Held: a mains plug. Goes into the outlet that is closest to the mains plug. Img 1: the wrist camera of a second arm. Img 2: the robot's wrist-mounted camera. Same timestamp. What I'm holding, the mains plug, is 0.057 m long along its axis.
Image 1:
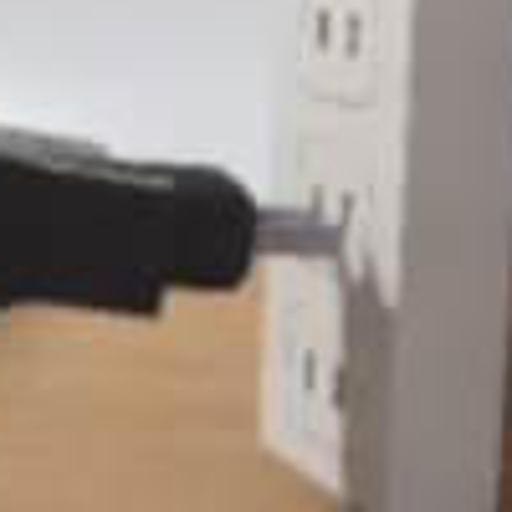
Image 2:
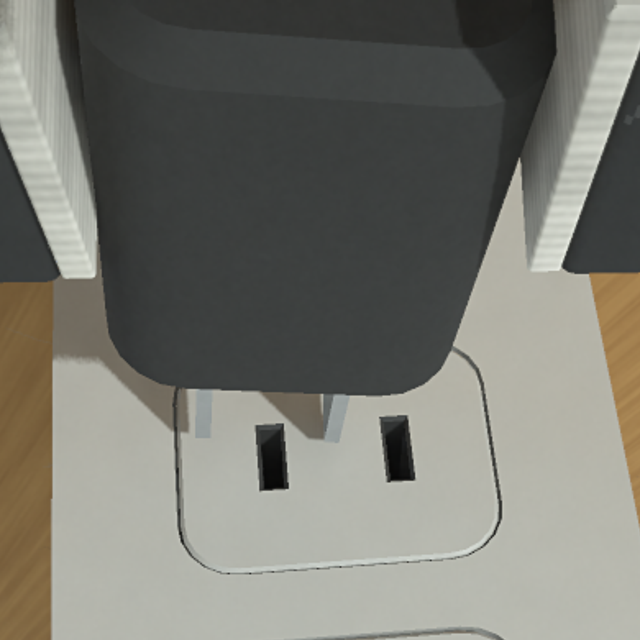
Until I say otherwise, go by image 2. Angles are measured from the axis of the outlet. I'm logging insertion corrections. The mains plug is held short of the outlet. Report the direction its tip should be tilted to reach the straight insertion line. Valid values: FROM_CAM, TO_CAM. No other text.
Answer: TO_CAM

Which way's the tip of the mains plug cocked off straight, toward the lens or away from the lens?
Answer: Away

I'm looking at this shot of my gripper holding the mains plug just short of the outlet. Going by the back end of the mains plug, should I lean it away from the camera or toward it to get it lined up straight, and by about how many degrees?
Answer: Away from the camera, 3.9°

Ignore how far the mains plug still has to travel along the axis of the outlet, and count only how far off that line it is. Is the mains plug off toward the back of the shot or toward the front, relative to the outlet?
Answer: Toward the back

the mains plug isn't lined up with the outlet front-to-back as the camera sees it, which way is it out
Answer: back, away from the camera

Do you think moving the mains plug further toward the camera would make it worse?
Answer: No

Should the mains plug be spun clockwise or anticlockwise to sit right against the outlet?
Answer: anticlockwise

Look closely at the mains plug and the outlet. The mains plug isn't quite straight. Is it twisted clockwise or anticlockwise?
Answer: clockwise

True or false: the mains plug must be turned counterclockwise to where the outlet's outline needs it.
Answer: True

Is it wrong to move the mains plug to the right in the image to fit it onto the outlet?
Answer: No

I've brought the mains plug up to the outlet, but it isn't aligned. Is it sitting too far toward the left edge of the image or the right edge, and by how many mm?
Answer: The left edge, 6.6 mm

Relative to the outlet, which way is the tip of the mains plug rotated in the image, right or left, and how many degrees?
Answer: Left, 5.9 degrees

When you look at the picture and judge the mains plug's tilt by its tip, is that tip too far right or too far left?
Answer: The tip is too far left.

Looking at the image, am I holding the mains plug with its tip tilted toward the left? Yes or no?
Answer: Yes
